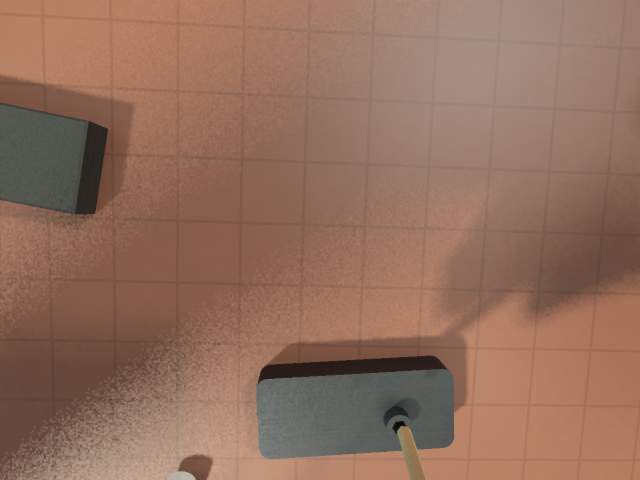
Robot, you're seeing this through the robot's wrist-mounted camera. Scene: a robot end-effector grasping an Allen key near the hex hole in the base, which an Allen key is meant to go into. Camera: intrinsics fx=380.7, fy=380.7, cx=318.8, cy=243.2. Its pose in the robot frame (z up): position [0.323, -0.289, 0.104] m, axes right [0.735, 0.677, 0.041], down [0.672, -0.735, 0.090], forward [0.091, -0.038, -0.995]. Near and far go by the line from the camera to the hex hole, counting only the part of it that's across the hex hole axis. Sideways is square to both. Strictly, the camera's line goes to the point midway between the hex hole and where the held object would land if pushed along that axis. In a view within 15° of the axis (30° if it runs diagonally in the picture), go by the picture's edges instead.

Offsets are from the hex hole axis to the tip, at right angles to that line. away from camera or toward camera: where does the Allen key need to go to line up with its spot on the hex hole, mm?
away from camera, 5 mm
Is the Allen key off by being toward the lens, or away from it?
Toward the lens, 5 mm.
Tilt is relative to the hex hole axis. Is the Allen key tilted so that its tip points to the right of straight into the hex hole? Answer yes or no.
yes
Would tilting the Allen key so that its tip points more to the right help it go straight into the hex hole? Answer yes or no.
no
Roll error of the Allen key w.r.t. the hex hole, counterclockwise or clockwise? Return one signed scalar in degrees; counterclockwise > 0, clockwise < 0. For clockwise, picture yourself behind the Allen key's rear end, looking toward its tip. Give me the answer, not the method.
-5
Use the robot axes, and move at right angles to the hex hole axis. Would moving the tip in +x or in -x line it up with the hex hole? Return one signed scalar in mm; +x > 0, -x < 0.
4
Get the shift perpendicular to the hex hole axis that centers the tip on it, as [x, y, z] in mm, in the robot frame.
[3.9, -2.3, 0.0]
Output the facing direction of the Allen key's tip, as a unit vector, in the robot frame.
[-0.04, 0.12, -0.99]
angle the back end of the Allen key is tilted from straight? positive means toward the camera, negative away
-5°
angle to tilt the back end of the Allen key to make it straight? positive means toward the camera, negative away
+5°
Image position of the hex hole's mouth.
[399, 427]
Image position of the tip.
[403, 431]
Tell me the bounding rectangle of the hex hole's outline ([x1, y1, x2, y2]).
[392, 421, 406, 434]
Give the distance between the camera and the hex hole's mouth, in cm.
10.8 cm
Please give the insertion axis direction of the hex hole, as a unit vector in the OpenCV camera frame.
[-0.04, -0.09, 1.00]
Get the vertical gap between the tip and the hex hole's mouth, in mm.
9 mm
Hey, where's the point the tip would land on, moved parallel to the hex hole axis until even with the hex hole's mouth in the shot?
[394, 411]
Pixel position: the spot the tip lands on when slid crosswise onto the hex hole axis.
[409, 449]
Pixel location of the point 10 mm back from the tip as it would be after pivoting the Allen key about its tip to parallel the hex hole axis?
[416, 459]
